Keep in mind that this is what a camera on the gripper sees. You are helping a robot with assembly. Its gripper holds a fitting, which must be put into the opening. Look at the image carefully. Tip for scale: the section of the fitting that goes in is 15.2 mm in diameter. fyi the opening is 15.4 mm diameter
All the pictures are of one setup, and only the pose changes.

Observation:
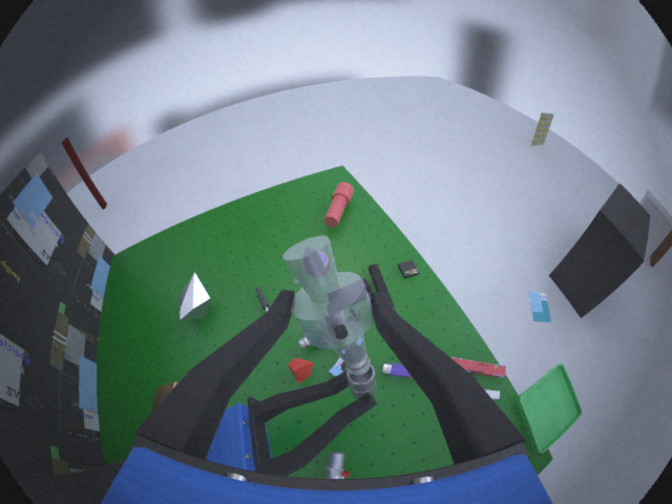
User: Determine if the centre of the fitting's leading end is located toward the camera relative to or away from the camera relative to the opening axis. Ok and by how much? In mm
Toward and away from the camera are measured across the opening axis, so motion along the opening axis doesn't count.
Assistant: away, 1.6 mm
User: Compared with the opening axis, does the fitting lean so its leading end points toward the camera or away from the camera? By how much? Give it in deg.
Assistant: toward, 4.0°
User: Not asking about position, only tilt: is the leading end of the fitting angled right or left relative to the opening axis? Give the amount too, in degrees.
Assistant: right, 10.5°
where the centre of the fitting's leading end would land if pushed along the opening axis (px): (360, 370)
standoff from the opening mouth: 4.8 mm

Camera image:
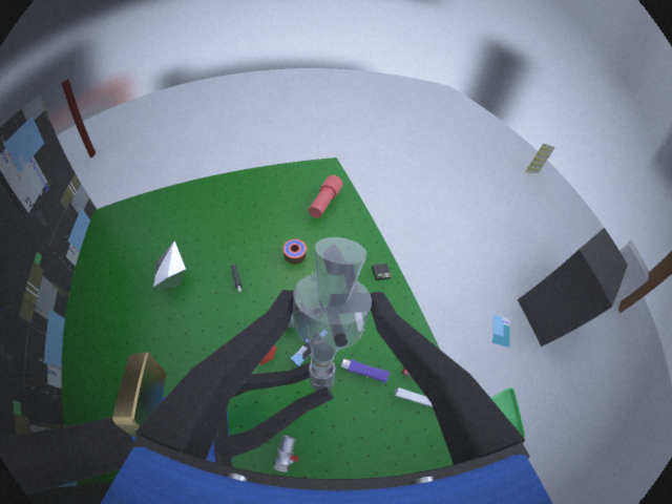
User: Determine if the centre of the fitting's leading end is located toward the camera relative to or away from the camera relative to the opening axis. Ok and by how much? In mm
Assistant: toward, 3.2 mm
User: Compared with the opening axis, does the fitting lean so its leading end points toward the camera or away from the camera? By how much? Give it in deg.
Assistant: away, 0.3°
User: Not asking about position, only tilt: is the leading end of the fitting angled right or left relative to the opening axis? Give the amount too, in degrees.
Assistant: left, 5.3°
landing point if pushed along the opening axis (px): (321, 371)
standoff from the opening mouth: 11.5 mm

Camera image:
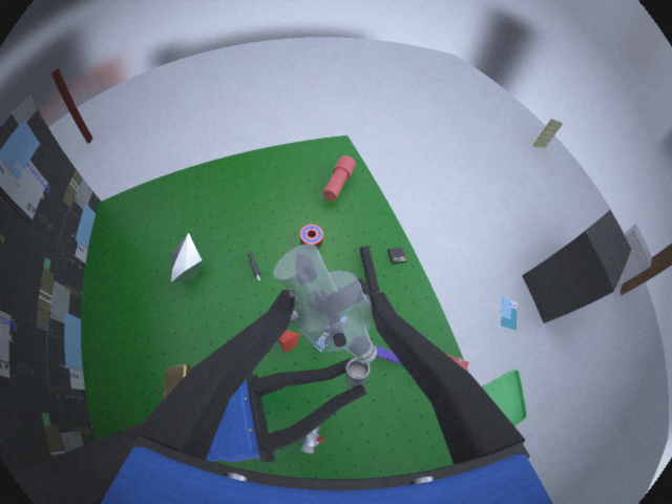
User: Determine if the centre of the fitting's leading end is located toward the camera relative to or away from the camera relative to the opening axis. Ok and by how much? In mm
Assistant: toward, 3.2 mm
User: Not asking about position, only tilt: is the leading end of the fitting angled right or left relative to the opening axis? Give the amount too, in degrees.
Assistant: right, 27.5°
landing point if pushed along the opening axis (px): (362, 372)
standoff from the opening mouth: 31.6 mm

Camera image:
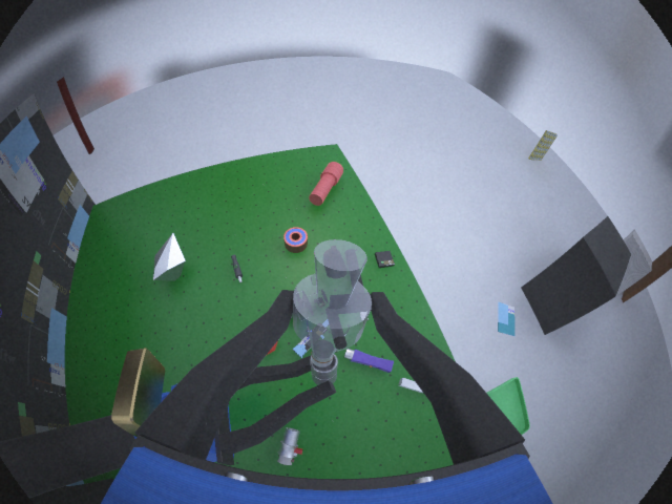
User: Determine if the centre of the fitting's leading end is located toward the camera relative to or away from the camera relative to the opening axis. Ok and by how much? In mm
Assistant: away, 1.3 mm
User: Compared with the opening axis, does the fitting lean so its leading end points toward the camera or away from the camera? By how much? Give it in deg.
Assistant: away, 2.1°
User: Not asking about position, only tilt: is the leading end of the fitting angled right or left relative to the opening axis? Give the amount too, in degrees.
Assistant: left, 6.3°
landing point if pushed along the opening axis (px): (321, 359)
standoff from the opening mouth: 1.4 mm

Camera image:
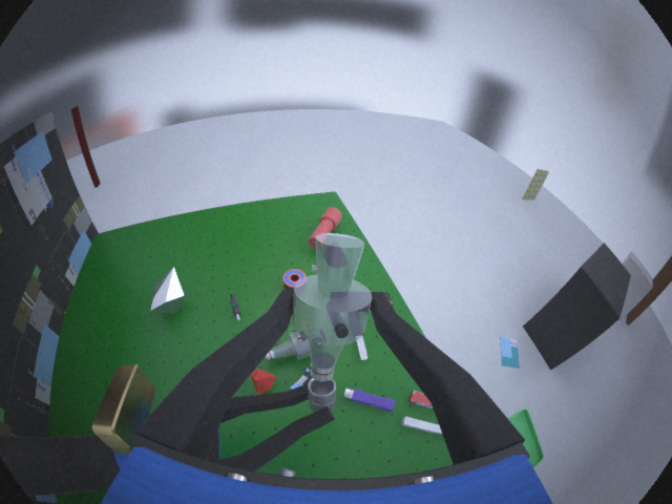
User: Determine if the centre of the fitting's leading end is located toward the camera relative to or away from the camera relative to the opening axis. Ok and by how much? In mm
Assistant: away, 2.1 mm
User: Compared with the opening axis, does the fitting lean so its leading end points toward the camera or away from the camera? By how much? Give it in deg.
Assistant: toward, 1.7°
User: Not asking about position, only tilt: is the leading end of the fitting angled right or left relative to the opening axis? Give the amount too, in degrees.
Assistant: left, 6.0°
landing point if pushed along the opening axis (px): (321, 383)
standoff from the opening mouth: 10.2 mm

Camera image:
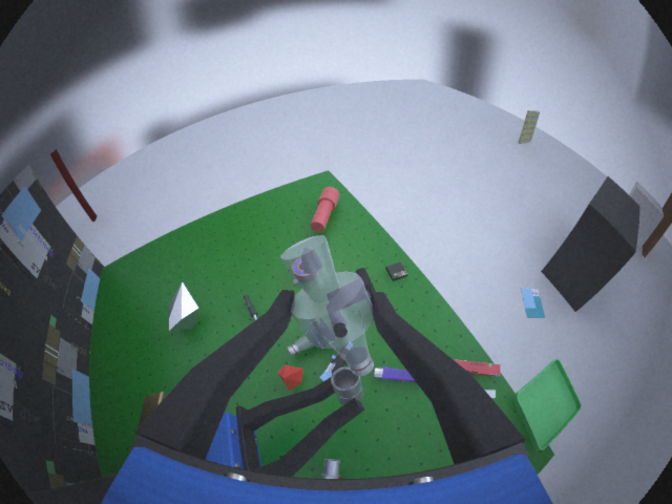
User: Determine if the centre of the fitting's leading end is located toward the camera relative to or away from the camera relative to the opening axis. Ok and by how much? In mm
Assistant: away, 3.3 mm
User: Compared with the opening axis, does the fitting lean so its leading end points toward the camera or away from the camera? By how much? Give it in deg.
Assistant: toward, 5.8°
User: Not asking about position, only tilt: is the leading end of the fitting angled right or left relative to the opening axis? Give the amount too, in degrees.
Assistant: right, 11.2°
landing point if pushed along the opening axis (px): (363, 369)
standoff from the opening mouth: 2.8 mm

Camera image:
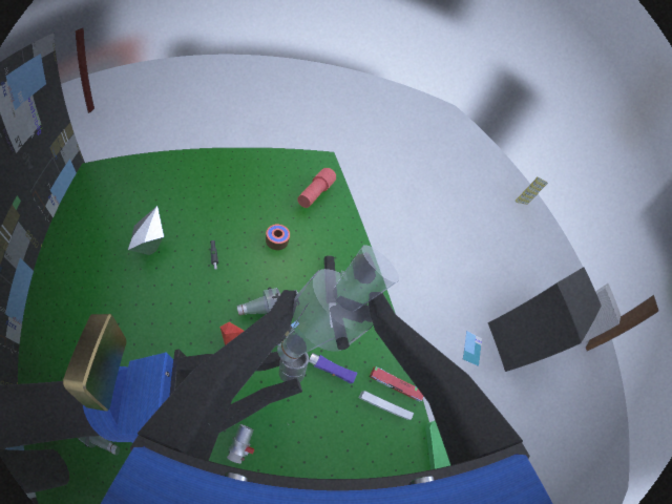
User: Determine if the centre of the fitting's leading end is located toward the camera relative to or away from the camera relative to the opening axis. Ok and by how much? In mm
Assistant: away, 0.2 mm
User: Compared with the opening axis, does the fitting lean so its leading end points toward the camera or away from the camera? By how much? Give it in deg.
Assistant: away, 0.2°
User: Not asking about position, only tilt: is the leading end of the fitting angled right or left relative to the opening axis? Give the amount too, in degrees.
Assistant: left, 23.8°
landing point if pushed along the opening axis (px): (286, 355)
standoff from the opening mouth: 3.0 mm

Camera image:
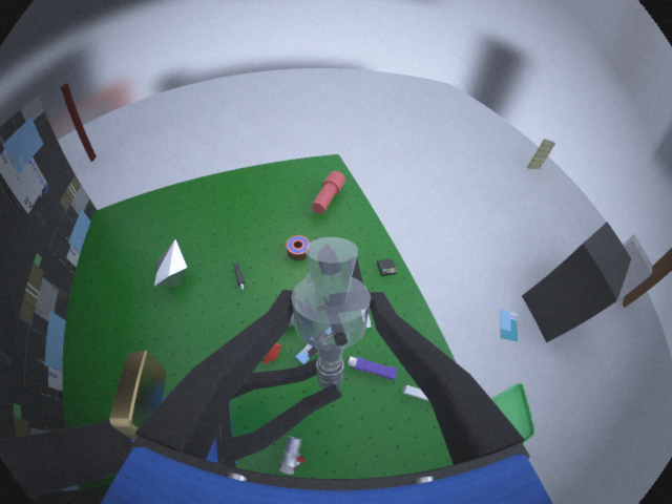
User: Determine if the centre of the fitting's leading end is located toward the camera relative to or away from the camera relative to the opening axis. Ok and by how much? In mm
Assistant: 0.0 mm
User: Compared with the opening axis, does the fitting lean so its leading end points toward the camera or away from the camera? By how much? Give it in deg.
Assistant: 0.0°
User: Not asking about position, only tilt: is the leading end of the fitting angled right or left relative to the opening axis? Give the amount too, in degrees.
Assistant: 0.0°
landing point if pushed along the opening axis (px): (330, 363)
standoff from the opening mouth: 0.6 mm
